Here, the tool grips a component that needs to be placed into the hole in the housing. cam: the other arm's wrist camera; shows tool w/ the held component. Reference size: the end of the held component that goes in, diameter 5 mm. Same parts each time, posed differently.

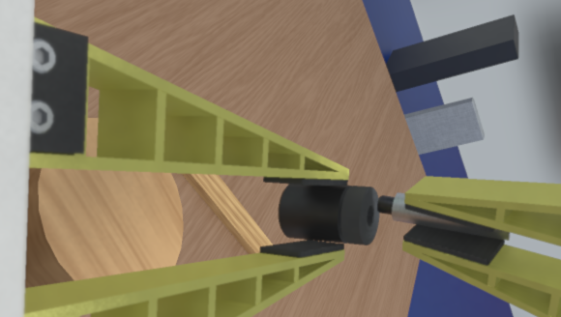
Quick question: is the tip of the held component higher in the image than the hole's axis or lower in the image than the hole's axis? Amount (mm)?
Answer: higher, 4 mm
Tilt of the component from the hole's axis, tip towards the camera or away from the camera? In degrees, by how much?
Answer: towards, 2 deg
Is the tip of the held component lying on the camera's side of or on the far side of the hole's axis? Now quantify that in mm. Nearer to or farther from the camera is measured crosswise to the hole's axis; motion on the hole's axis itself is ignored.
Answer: camera's side, 2 mm
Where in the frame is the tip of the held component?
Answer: [379, 203]

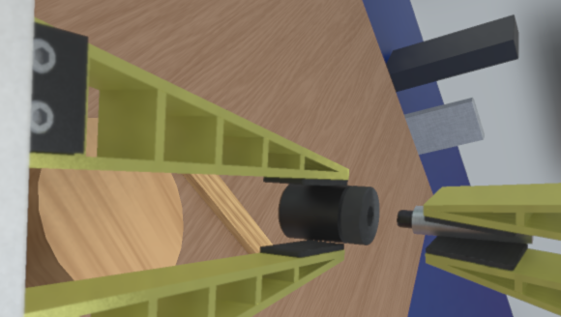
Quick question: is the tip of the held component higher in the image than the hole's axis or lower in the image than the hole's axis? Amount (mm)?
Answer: 0 mm
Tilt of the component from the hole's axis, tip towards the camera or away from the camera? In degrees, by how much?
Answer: 0 deg
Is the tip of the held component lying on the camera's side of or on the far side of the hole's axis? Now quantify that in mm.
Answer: 0 mm
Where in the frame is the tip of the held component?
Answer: [399, 218]

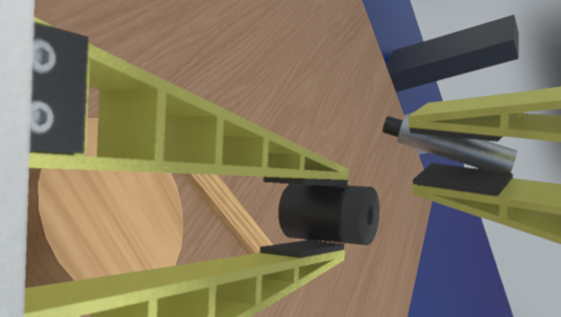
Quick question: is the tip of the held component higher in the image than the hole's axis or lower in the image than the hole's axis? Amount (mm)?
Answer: higher, 26 mm
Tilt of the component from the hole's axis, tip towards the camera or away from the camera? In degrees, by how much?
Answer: towards, 15 deg
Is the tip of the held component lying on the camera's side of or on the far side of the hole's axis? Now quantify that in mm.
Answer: camera's side, 3 mm
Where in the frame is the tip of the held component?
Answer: [384, 123]

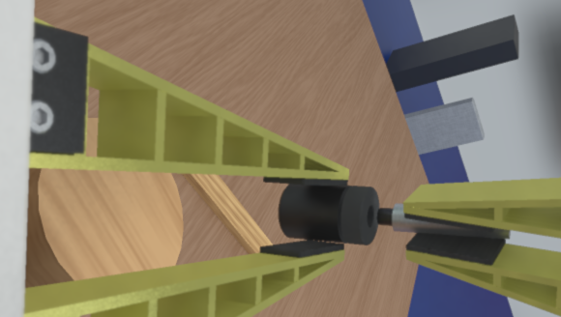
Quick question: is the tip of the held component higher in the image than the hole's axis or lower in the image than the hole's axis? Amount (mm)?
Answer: 0 mm
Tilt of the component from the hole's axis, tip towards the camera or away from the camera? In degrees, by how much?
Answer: towards, 3 deg
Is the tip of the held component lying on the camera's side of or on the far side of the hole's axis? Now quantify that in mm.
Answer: 0 mm
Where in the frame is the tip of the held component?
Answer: [379, 216]

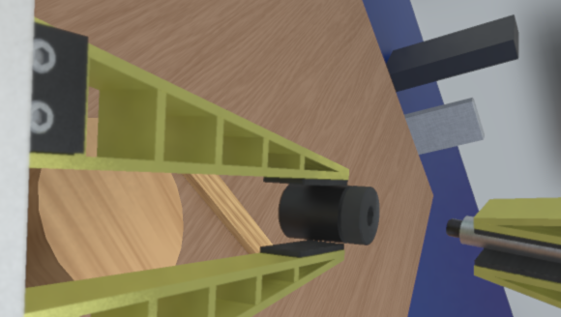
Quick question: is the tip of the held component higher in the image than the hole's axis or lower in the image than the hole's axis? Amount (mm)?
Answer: lower, 1 mm
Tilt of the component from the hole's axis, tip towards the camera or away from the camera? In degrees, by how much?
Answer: away, 10 deg
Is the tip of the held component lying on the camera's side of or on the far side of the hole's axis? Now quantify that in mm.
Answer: far side, 6 mm
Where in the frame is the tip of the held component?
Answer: [449, 226]

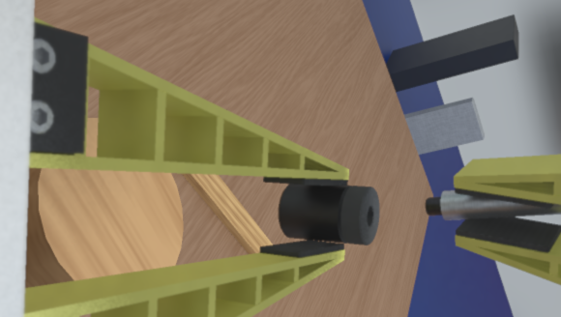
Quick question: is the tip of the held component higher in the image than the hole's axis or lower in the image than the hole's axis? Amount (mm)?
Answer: higher, 4 mm
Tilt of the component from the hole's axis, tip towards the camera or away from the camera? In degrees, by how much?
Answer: away, 4 deg
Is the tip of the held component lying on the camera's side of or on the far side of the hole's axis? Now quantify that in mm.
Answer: camera's side, 2 mm
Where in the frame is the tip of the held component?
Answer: [427, 206]

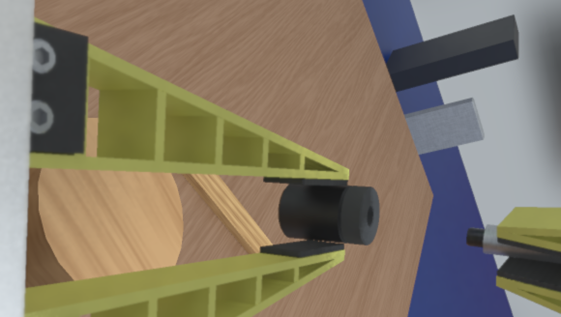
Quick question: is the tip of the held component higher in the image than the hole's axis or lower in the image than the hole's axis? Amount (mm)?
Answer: lower, 3 mm
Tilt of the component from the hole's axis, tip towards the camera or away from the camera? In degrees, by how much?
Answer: 0 deg
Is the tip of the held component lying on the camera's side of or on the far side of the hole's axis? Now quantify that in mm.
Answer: far side, 1 mm
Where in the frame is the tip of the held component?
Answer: [467, 236]

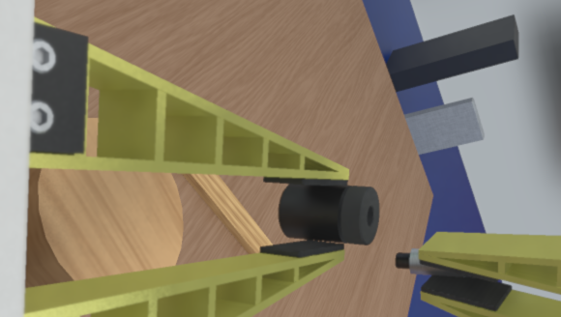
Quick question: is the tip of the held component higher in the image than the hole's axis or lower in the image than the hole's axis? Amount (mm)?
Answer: lower, 12 mm
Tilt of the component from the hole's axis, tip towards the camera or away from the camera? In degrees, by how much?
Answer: towards, 5 deg
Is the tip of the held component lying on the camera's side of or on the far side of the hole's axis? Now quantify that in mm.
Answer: far side, 19 mm
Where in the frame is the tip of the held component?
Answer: [396, 260]
